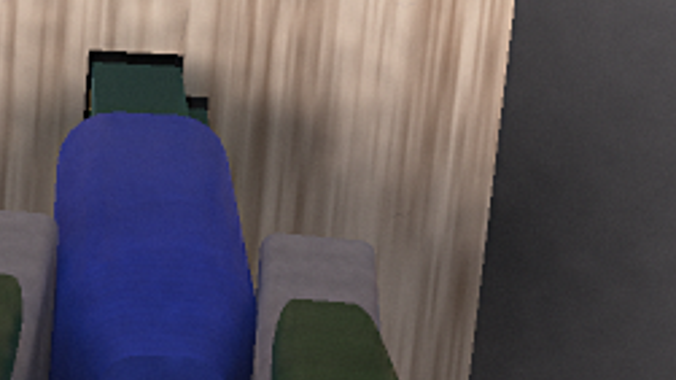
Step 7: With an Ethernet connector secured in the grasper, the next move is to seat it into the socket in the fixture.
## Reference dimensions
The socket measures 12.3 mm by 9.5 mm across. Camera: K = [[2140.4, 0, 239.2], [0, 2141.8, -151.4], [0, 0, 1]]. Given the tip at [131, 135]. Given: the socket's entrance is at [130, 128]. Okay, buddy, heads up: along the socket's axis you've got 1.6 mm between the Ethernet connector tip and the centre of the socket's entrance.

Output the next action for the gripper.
It's lined up and straight, so guide it straight in.
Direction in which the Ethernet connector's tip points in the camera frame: [-0.08, -0.23, 0.97]
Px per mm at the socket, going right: 13.1
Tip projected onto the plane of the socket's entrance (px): [130, 128]
